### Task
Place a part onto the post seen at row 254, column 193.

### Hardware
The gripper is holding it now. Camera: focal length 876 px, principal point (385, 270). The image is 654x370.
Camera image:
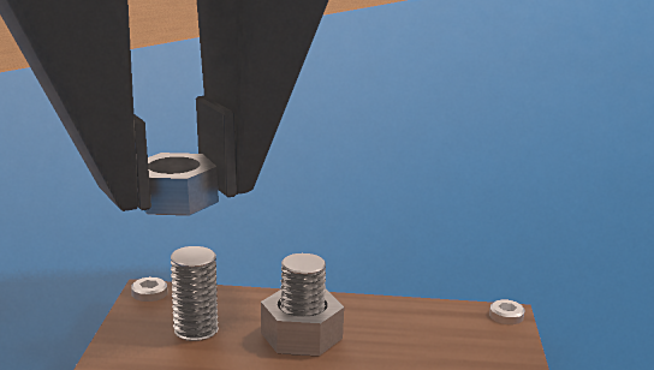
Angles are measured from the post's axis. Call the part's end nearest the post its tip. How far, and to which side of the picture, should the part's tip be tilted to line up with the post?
2° to the left
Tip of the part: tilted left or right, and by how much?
Right by 2°
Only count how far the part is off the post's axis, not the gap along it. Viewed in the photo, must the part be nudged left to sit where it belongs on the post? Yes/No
No
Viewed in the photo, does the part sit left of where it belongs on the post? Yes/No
Yes
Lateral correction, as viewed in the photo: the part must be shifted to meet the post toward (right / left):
Right
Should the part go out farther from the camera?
No
